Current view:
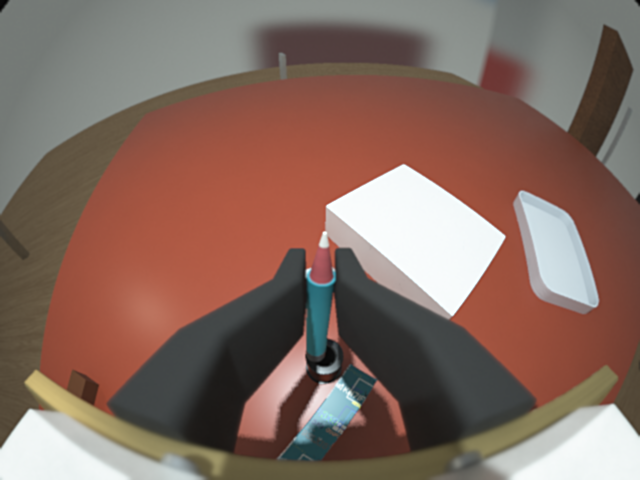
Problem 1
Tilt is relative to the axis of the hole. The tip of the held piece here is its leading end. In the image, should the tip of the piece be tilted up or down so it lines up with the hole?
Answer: up

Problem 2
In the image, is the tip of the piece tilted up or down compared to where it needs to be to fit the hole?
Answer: down

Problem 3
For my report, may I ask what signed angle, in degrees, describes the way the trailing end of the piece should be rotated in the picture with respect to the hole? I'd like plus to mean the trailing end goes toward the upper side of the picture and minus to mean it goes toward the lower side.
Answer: -14°

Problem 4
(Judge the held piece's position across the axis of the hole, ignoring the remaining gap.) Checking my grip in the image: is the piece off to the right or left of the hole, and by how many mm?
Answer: Left, 6 mm

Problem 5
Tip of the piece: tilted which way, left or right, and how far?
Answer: 3° to the left

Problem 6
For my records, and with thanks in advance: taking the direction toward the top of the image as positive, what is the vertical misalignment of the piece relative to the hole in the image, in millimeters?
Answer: -1 mm

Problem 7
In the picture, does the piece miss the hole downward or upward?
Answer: It misses downward in the picture.

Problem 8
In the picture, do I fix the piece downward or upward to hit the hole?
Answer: Fix it upward in the picture.
